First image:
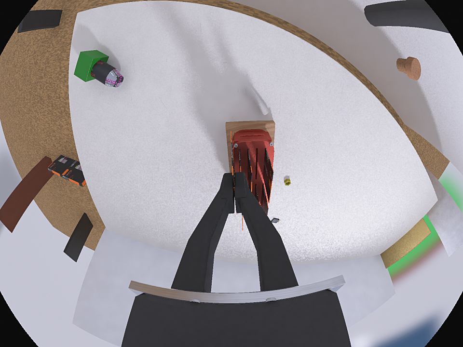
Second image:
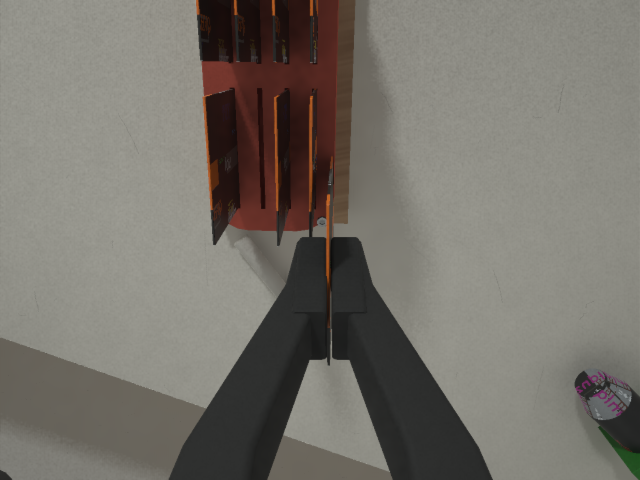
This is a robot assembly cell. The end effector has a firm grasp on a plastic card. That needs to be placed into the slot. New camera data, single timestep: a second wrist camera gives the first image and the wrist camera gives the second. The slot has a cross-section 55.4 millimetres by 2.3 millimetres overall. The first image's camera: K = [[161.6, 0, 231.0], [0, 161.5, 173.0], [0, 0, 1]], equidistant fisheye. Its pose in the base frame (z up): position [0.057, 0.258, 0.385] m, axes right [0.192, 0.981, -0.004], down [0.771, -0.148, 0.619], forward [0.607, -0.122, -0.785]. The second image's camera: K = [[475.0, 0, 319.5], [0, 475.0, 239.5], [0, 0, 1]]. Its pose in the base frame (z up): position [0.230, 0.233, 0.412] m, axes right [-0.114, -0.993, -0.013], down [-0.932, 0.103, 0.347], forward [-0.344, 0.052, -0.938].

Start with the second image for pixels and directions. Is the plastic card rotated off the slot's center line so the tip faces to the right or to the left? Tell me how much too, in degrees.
right, 1°
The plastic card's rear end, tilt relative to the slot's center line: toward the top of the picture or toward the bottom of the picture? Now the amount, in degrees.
up, 1°
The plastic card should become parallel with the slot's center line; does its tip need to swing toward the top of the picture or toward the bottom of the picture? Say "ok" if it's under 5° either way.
ok
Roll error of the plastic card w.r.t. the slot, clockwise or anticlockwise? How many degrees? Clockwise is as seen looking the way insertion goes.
anticlockwise, 1°
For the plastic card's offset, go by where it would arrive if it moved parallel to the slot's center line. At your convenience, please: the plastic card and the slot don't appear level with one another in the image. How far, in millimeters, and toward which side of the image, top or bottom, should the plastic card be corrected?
Toward the top, 29 mm
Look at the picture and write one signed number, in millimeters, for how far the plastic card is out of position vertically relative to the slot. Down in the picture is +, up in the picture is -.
+29 mm
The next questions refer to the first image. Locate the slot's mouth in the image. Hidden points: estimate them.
(256, 164)
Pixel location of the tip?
(232, 149)
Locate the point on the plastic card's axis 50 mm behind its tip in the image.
(233, 172)
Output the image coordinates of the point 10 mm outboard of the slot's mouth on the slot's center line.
(257, 168)
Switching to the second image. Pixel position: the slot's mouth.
(261, 150)
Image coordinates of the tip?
(332, 213)
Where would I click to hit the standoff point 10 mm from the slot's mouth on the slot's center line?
(258, 154)
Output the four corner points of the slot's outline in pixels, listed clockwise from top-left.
(257, 88), (262, 88), (265, 208), (260, 208)
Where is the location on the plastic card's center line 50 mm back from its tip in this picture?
(330, 249)
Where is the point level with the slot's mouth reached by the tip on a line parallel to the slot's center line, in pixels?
(332, 212)
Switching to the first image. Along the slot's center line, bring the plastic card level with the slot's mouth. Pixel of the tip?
(232, 148)
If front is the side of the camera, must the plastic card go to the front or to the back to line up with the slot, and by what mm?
To the back, 31 mm.
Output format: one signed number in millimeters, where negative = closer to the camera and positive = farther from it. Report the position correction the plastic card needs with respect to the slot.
31
